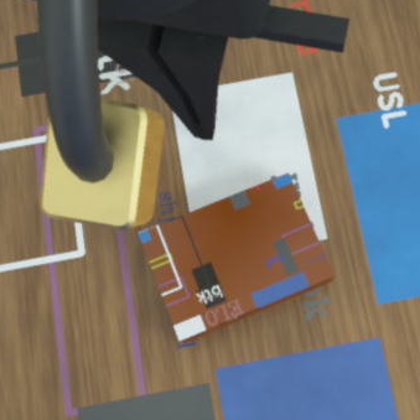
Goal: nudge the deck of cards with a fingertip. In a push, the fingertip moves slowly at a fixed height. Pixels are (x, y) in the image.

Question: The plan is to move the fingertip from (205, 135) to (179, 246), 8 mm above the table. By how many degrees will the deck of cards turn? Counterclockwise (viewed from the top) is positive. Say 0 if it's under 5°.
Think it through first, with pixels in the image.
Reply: In the image, it goes mostly down.
The center of mass is at (236, 257).
The push's line passes left of the center of mass.
Pushing down, left of the center of mass, turns it counterclockwise.
Answer: 22
